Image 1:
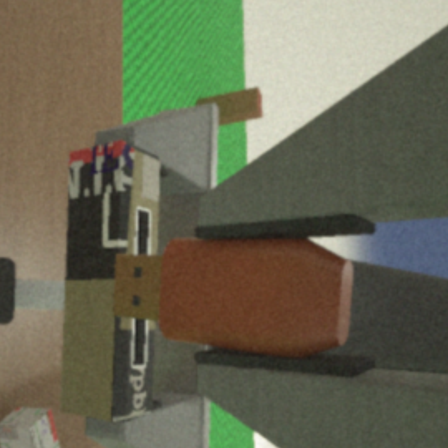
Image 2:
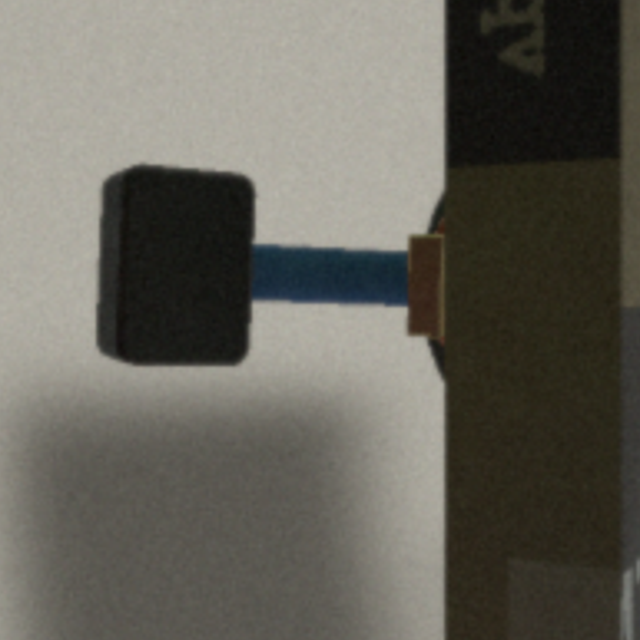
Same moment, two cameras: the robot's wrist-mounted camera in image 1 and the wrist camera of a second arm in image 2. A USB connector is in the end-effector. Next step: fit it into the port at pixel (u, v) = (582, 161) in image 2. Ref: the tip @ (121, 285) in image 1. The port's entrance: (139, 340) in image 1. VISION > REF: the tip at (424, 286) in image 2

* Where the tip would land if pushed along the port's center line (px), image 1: (78, 285)
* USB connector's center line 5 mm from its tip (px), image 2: (440, 284)
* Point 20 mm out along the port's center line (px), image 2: (627, 183)
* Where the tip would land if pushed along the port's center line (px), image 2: (381, 284)

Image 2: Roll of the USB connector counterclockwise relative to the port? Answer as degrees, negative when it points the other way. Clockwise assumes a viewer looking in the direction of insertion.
3

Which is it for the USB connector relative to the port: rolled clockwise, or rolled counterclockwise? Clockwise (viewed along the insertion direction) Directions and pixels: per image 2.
Counterclockwise

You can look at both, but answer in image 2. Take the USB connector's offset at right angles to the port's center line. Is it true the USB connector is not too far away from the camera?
No

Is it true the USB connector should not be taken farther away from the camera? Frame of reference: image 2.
Yes
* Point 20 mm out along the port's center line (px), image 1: (212, 345)
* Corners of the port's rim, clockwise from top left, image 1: (134, 314), (146, 315), (144, 365), (132, 366)

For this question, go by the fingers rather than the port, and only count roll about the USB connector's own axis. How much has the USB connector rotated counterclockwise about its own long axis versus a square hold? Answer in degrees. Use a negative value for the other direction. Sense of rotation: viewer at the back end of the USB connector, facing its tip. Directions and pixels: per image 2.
0
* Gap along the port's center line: 11.4 mm

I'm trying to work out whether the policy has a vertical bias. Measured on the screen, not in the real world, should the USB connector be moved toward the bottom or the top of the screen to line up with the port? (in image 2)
Top

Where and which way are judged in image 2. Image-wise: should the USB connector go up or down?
Up
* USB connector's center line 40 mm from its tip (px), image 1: (327, 301)
